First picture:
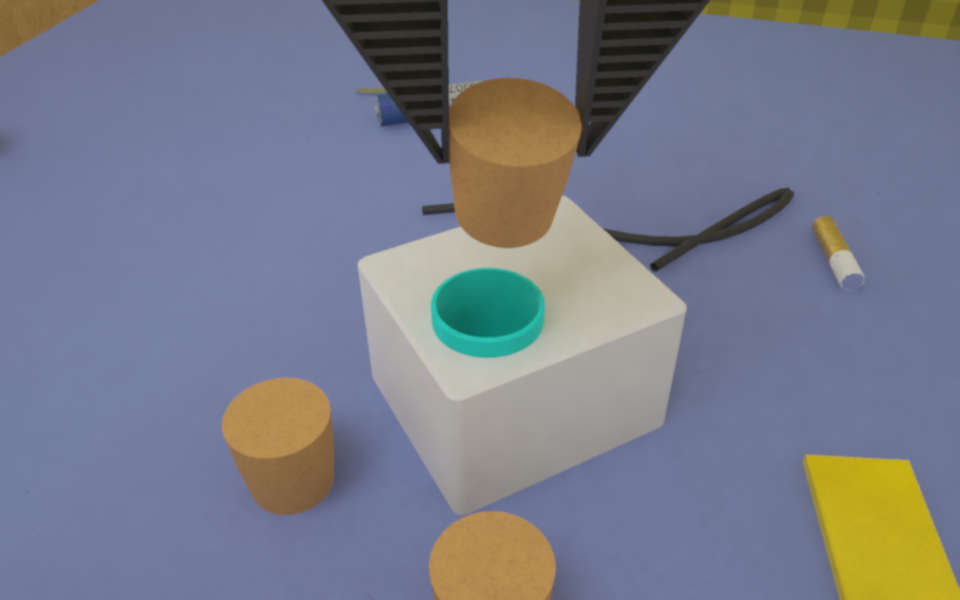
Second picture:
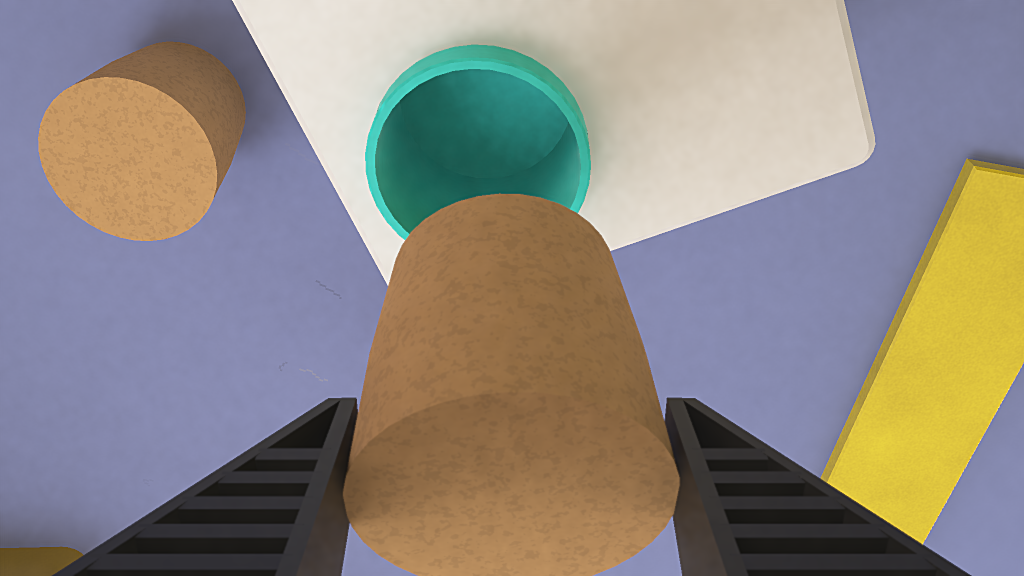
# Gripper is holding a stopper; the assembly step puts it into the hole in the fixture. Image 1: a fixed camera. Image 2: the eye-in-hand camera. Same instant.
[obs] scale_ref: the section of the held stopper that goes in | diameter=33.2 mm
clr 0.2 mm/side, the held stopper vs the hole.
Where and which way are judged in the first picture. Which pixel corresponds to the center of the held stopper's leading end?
(504, 211)
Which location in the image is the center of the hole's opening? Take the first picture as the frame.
(487, 302)
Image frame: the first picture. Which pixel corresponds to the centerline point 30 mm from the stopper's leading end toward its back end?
(513, 132)
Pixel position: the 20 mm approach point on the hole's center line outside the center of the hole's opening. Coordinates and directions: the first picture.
(487, 252)
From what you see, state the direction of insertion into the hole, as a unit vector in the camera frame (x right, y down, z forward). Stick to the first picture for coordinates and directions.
[0.01, 0.76, 0.65]
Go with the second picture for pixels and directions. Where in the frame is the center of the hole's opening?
(477, 169)
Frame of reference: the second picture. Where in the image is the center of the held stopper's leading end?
(504, 282)
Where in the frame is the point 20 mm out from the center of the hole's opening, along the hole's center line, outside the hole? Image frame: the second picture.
(471, 224)
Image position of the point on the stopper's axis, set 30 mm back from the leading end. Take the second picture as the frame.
(510, 468)
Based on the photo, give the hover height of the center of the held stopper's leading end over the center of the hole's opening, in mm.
35.4 mm
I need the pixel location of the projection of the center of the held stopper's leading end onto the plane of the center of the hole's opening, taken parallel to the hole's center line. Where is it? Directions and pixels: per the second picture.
(508, 173)
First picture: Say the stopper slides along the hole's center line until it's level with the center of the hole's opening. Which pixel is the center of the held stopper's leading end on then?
(503, 302)
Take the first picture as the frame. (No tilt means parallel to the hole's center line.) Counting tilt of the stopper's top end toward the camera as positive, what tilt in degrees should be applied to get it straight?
-12°
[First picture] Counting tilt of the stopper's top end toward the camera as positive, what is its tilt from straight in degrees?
12°
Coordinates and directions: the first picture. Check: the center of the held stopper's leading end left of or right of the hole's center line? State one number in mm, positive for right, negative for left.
5.1
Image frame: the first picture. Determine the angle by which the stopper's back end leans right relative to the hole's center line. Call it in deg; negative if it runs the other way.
4
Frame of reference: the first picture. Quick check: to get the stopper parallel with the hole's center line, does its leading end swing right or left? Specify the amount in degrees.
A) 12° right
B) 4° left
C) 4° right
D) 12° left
C
